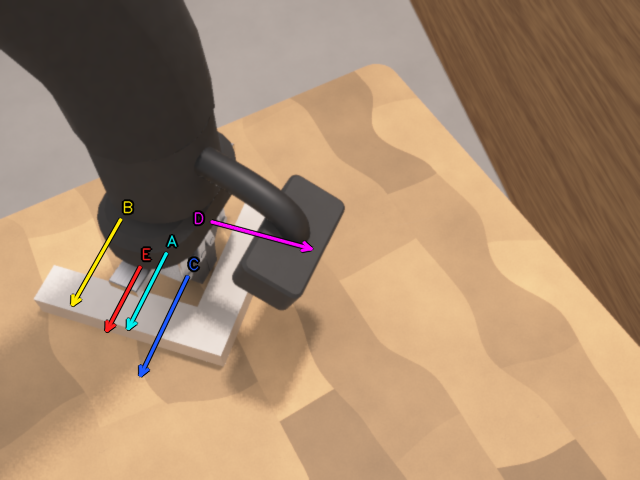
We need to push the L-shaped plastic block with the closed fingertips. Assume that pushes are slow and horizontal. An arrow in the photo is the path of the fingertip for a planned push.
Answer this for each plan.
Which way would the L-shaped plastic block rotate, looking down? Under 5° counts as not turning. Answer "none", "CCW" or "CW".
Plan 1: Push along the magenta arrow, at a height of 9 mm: CW
